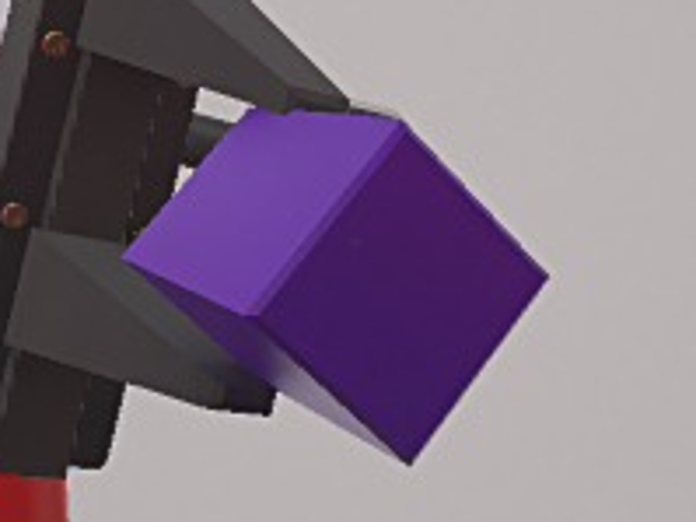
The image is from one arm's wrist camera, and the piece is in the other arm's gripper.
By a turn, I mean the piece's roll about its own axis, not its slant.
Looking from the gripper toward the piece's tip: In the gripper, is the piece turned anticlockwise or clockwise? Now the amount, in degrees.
anticlockwise, 30.5 deg
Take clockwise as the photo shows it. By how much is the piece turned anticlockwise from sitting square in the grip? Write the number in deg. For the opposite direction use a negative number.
-30.5
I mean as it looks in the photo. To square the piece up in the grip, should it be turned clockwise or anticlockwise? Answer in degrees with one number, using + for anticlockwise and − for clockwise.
30.5
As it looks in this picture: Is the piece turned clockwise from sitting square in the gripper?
yes
